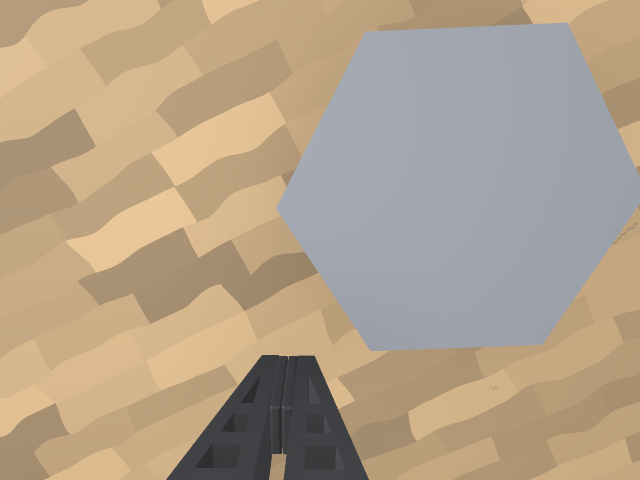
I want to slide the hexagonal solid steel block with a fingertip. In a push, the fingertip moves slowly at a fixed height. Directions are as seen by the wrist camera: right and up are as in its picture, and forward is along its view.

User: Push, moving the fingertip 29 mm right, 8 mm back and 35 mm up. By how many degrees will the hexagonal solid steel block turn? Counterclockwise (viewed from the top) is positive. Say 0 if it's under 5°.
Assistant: 0

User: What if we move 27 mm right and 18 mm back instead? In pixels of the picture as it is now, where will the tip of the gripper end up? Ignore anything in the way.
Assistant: [398, 399]
